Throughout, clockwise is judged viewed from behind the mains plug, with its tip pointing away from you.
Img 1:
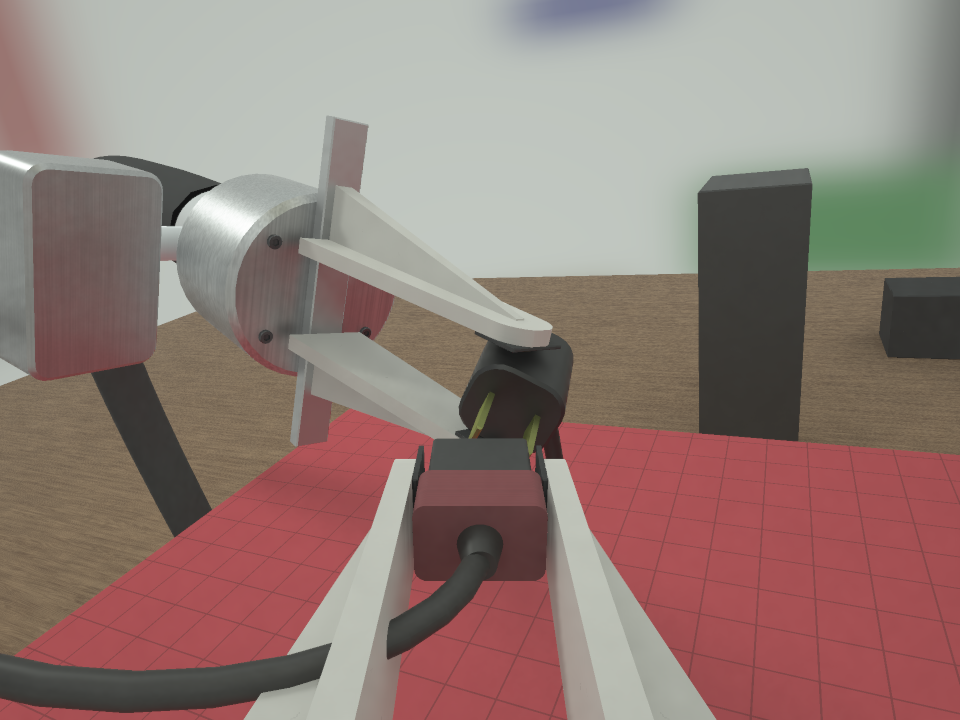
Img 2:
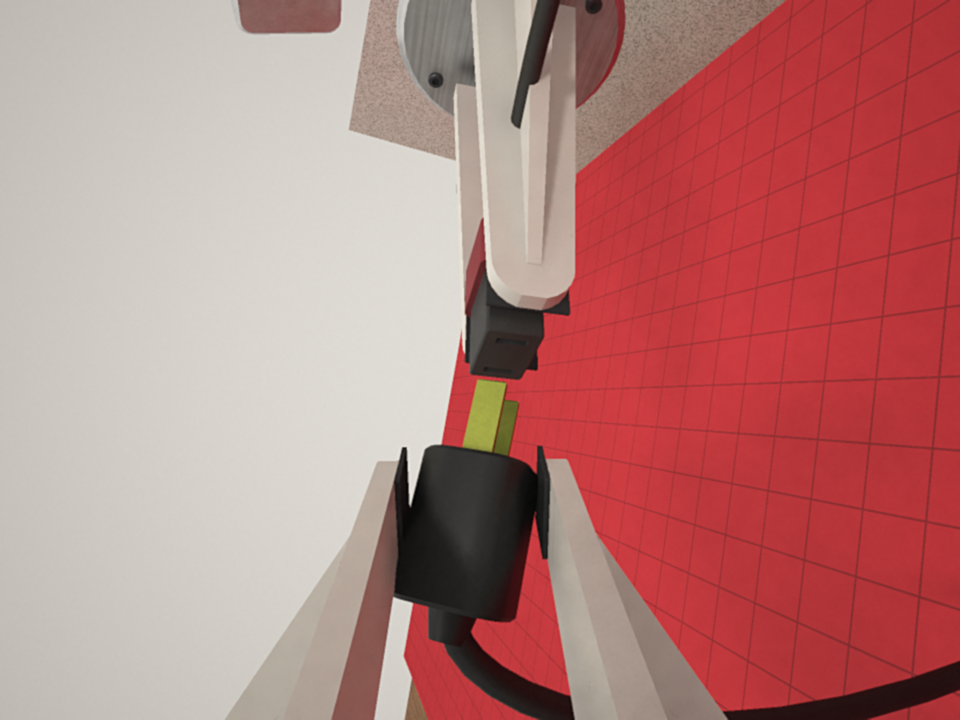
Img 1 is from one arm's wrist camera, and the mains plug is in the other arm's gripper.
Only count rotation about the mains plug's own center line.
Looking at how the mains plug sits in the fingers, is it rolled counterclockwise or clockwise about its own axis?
counterclockwise

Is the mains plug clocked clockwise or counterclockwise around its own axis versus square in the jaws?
counterclockwise
